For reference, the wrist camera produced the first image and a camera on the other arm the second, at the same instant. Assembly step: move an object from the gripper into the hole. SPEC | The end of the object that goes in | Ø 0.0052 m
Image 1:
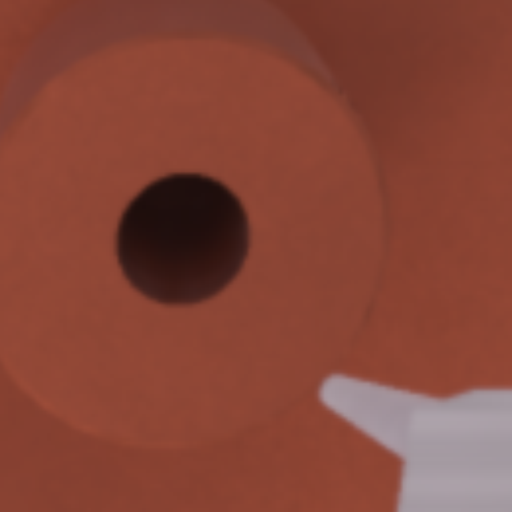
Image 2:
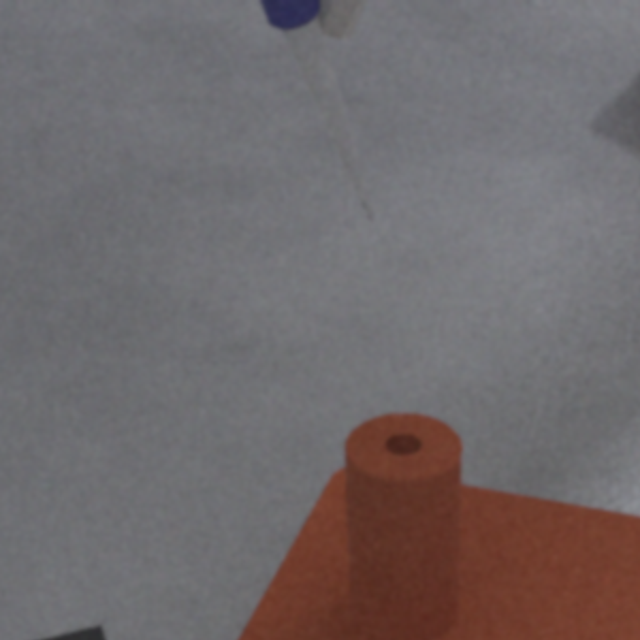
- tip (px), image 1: x=335, y=391
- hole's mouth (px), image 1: x=183, y=239
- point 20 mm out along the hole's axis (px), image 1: x=196, y=316
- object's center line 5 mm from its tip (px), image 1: x=391, y=416
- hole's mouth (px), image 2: x=403, y=444
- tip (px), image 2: x=373, y=219
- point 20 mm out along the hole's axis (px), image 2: x=402, y=338
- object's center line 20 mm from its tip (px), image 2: x=325, y=94
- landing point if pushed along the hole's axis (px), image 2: x=378, y=448
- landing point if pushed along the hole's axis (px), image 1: x=272, y=214
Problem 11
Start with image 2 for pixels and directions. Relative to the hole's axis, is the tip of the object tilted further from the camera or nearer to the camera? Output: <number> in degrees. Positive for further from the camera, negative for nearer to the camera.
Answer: 1.0
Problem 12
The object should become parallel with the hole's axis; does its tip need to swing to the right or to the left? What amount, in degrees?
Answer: left, 17.5 degrees
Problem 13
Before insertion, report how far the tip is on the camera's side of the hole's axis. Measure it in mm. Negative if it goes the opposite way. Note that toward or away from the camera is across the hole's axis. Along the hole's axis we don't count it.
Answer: 1.1
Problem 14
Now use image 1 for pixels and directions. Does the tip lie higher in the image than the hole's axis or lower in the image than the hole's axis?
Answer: higher
